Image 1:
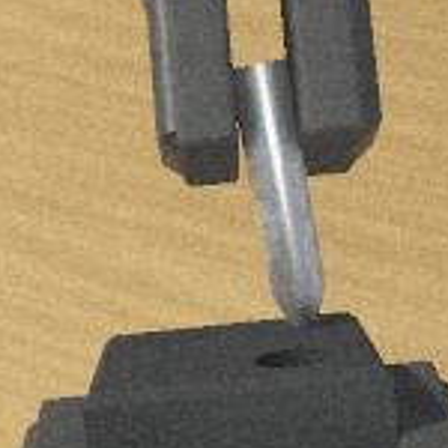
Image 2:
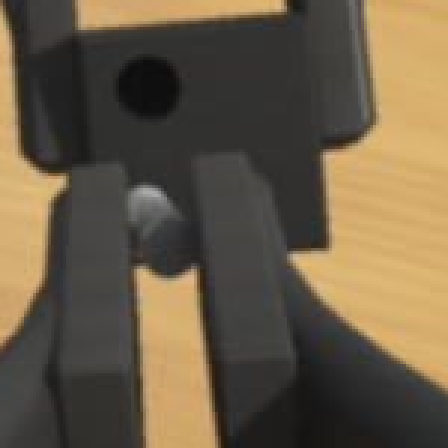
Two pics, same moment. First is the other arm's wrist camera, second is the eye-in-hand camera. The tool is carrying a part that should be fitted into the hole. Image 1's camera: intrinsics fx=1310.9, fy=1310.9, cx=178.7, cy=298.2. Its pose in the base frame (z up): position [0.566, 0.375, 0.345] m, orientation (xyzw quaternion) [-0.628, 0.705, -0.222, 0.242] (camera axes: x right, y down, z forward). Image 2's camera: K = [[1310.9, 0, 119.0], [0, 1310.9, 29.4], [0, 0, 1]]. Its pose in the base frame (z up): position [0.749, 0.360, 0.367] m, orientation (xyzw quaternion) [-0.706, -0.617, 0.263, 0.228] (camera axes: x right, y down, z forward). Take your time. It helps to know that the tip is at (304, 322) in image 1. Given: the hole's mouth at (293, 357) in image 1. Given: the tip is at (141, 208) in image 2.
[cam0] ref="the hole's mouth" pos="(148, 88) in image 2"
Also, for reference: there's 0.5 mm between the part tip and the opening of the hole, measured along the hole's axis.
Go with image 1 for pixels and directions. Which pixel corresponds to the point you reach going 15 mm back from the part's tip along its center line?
(281, 195)
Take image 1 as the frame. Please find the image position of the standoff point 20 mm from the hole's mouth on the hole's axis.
(275, 166)
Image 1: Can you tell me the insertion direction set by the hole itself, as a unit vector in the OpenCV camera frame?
[0.11, 0.98, 0.17]
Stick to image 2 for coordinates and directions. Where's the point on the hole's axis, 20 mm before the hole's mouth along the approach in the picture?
(152, 99)
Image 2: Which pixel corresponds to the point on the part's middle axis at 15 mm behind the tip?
(154, 226)
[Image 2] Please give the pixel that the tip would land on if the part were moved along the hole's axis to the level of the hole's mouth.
(141, 207)
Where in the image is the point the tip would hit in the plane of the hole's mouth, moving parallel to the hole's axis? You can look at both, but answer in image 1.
(304, 326)
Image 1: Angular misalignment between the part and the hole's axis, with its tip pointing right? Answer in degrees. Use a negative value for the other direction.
+5
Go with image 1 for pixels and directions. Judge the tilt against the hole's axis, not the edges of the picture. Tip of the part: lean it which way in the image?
Left
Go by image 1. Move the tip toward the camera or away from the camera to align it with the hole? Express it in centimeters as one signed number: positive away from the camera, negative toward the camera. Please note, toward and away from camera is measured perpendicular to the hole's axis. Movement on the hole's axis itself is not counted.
-1.5
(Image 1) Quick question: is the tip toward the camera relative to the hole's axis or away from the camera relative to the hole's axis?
Away
